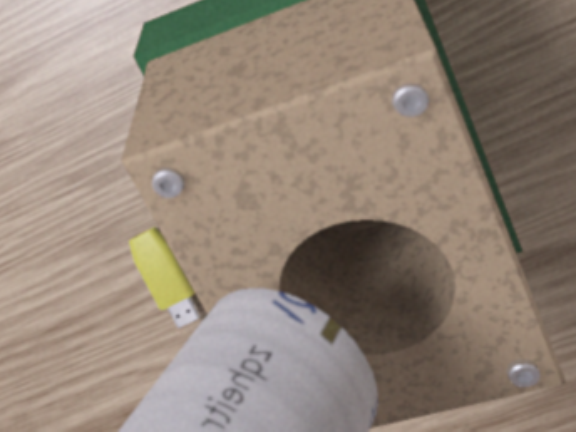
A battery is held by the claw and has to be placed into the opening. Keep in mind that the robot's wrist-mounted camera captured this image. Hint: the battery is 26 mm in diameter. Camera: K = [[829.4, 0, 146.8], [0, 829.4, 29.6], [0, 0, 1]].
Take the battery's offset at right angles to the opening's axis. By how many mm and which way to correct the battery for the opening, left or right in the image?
12.4 mm right
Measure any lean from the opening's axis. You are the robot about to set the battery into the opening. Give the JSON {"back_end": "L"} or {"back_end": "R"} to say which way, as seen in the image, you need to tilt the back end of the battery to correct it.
{"back_end": "R"}
